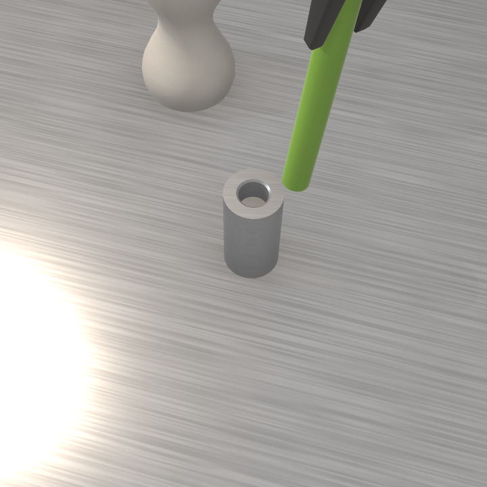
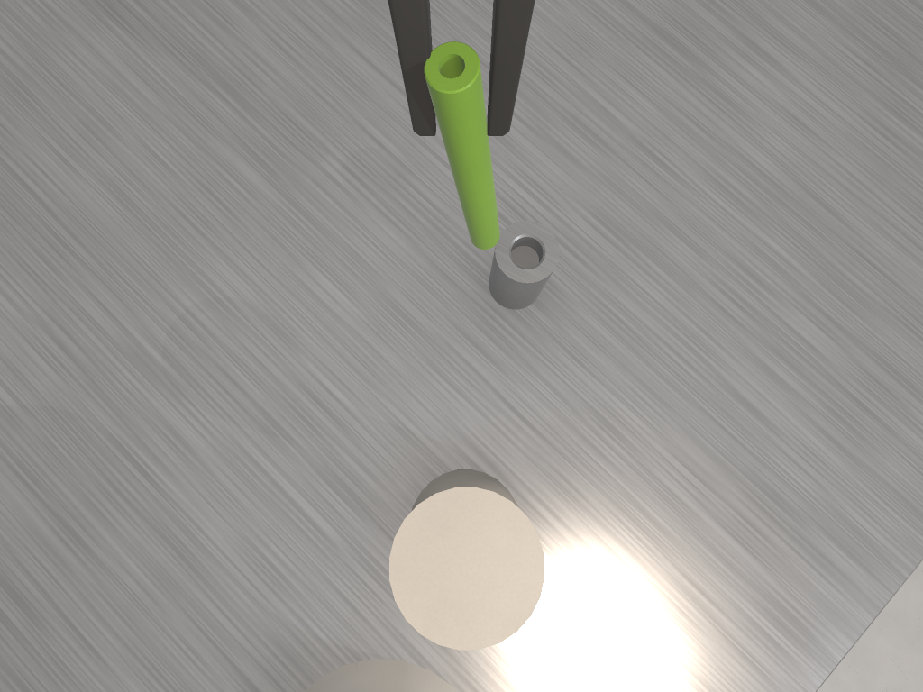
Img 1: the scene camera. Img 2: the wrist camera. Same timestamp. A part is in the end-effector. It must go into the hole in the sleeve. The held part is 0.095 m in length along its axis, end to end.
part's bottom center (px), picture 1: (295, 180)
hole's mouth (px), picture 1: (253, 193)
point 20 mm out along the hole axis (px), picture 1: (254, 161)
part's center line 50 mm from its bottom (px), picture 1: (320, 86)
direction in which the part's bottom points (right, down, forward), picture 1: [-0.11, 0.56, 0.82]
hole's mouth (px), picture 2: (527, 251)
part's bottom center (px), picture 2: (485, 235)
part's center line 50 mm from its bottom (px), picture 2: (472, 172)
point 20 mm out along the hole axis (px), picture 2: (534, 233)
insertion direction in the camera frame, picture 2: [0.00, 0.14, 0.99]
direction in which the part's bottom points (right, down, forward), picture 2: [0.11, 0.14, 0.98]
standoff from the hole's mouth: 4.1 mm
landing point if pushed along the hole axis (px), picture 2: (484, 238)
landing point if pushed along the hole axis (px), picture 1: (295, 186)

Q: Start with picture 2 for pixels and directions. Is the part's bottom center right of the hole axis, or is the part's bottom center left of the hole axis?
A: left

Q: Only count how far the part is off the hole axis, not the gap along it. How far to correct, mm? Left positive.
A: -16.5 mm

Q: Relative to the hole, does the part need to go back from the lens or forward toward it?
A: Forward toward the lens, 0.9 mm.
